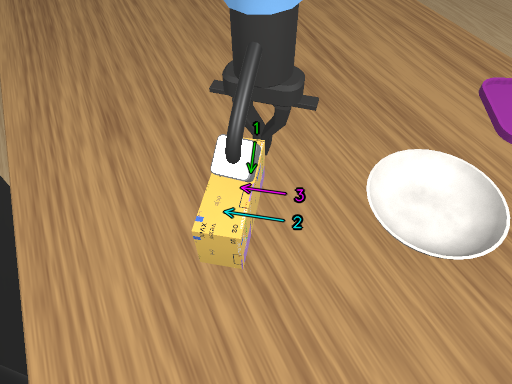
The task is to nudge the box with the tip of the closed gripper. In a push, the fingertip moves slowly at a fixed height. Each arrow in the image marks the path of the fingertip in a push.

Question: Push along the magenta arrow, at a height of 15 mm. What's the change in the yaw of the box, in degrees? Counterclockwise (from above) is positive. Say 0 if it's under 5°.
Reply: 34
